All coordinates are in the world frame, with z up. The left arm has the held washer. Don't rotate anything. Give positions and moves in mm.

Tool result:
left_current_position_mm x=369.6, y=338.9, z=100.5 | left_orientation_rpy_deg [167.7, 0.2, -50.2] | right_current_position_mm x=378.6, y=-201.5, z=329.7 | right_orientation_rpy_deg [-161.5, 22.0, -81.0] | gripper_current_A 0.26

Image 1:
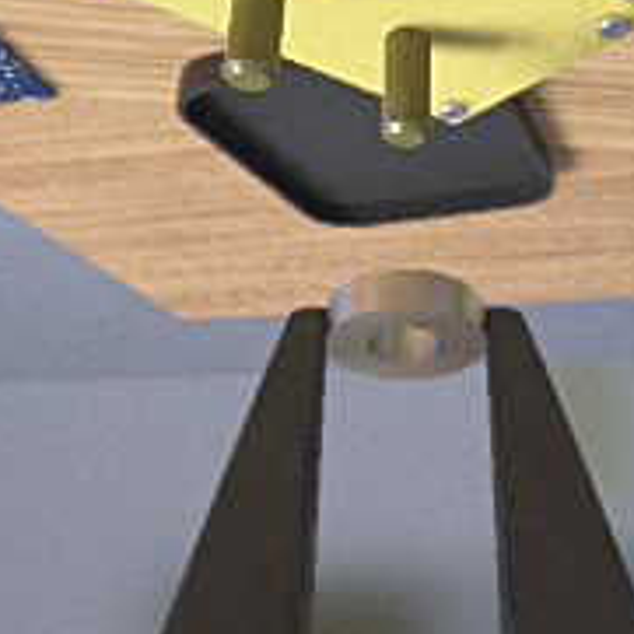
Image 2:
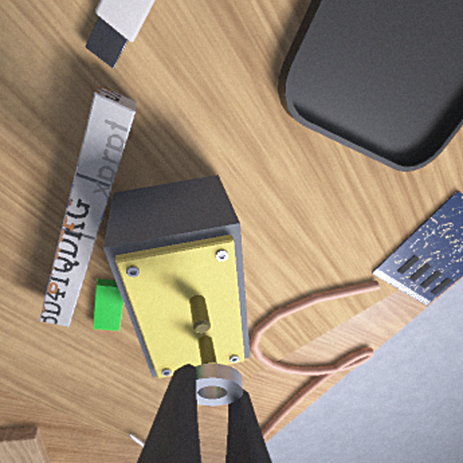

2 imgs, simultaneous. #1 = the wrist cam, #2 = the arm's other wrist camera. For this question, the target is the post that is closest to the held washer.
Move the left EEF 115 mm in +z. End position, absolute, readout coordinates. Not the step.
x=369.6, y=338.9, z=215.5

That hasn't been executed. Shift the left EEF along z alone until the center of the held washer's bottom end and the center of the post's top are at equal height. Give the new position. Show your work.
Now at x=369.6, y=338.9, z=100.5
Move by x=0.0, y=0.0, z=-23.9
x: 369.6 + 0.0 = 369.6
y: 338.9 + 0.0 = 338.9
z: 100.5 - 23.9 = 76.6
Answer: x=369.6, y=338.9, z=76.6
